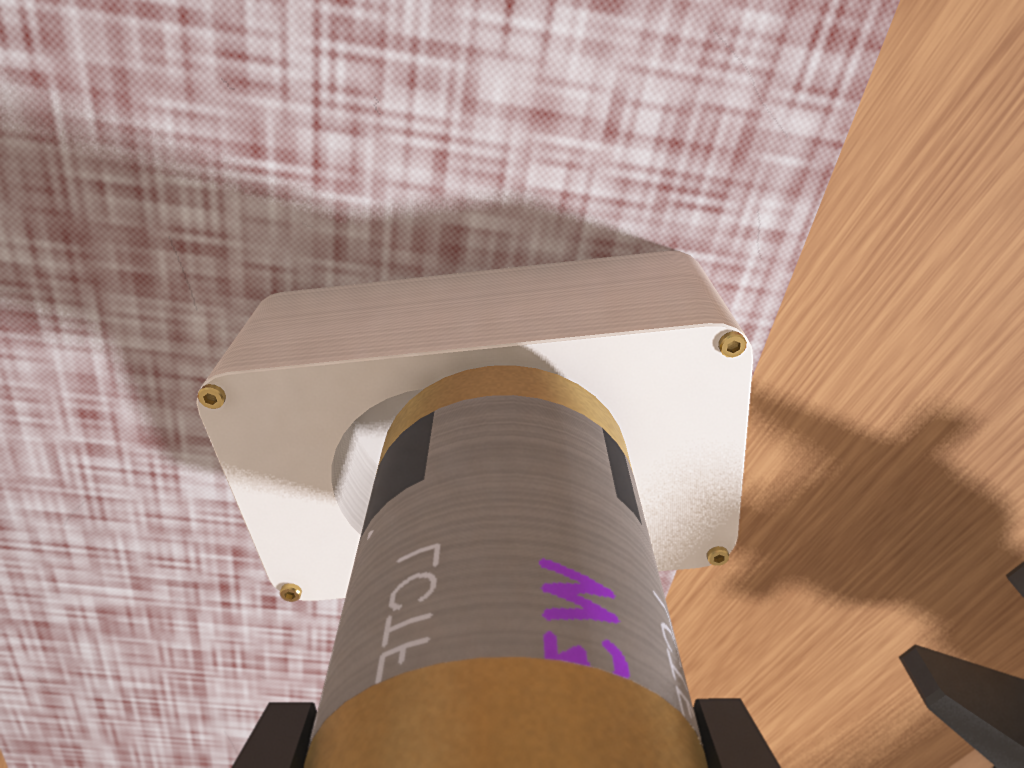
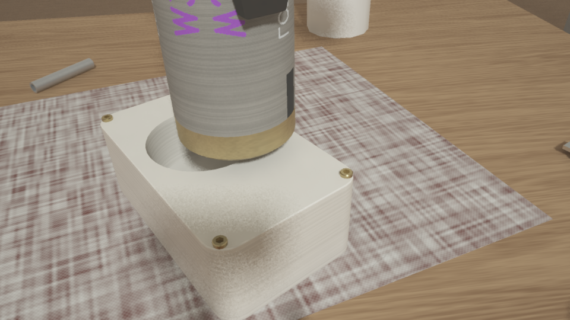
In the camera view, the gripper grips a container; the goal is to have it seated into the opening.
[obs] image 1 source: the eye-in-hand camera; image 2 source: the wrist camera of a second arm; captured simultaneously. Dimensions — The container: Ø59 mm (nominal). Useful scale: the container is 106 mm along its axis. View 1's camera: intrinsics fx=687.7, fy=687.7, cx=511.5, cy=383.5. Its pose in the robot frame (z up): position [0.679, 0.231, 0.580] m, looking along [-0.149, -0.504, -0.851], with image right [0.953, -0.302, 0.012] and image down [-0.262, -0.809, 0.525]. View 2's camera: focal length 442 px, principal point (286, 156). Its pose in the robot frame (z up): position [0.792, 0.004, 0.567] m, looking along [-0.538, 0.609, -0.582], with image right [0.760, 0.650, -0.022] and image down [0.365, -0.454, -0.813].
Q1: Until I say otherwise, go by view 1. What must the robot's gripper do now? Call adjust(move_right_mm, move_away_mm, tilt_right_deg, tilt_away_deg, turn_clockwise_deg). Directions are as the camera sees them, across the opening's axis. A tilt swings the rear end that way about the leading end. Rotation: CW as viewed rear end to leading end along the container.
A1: adjust(-13.7, 13.8, 0, 0, 0)
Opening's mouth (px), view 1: (448, 486)
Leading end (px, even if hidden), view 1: (504, 466)
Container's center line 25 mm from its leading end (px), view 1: (504, 540)
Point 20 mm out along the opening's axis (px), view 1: (443, 540)
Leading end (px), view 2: (237, 128)
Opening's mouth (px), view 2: (204, 136)
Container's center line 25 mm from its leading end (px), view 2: (232, 84)
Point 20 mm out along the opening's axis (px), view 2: (199, 103)
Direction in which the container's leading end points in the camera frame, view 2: [0.02, 0.81, 0.58]
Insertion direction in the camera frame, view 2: [0.02, 0.81, 0.58]
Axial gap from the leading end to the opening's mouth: 8.1 mm
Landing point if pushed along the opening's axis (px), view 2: (238, 141)
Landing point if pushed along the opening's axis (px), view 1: (504, 446)
